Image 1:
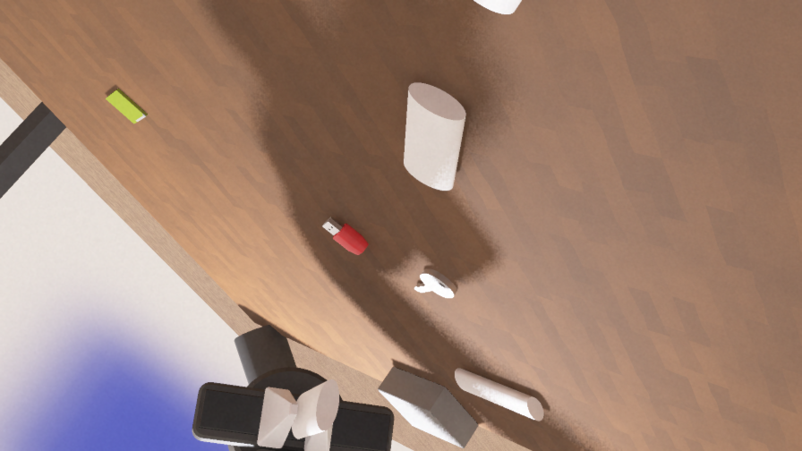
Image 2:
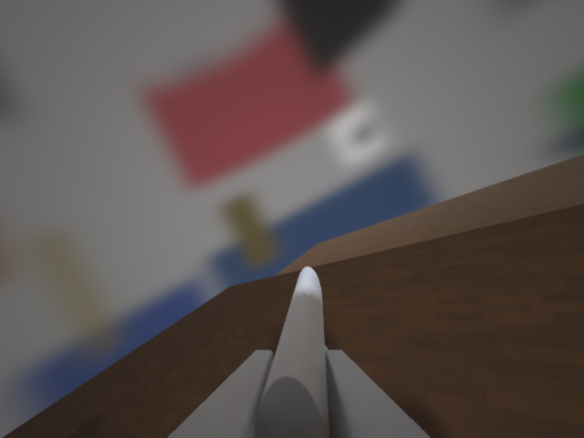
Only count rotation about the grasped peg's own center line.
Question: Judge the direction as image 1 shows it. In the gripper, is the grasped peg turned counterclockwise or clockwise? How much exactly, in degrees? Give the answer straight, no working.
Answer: 3° clockwise
